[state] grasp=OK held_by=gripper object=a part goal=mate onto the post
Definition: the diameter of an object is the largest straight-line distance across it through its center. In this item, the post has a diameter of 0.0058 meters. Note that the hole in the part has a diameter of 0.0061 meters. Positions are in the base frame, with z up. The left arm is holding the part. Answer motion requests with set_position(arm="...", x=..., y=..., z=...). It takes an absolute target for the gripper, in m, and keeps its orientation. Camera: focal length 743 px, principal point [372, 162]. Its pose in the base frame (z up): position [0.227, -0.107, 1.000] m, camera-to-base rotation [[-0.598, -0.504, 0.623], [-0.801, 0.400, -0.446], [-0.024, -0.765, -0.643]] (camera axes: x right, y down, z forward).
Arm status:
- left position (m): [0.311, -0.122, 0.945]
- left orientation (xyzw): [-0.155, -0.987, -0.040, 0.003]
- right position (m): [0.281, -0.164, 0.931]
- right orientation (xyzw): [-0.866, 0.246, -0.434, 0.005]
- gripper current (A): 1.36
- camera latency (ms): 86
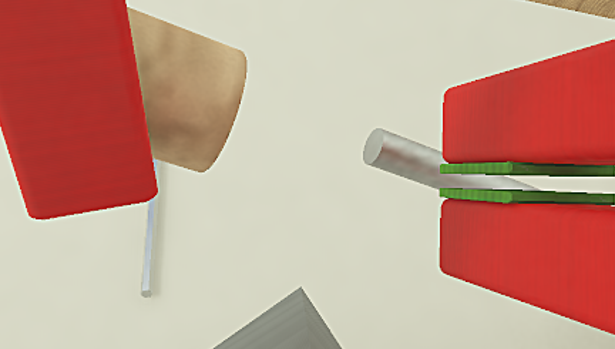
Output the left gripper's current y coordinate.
-0.122 m
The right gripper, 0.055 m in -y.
set_position(arm="right", x=0.281, y=-0.219, z=0.931)
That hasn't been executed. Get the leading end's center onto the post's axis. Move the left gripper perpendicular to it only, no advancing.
set_position(arm="left", x=0.314, y=-0.124, z=0.946)
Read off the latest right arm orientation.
[-0.866, 0.246, -0.434, 0.005]
